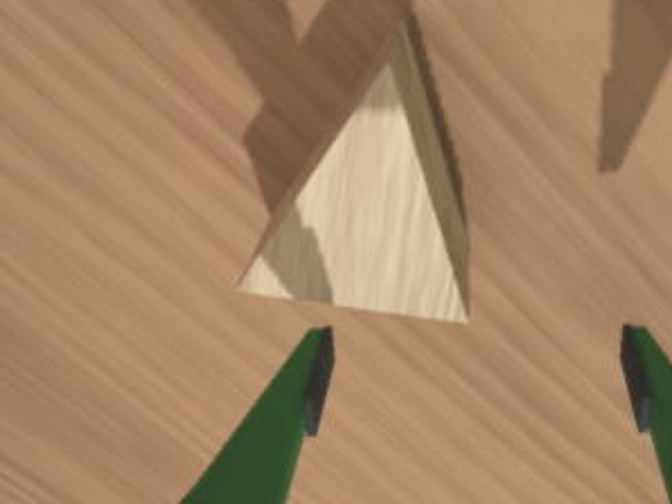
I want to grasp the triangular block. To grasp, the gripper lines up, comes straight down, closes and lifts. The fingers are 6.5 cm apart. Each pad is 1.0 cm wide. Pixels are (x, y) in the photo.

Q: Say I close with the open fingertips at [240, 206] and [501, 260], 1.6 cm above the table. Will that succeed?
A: Yes.
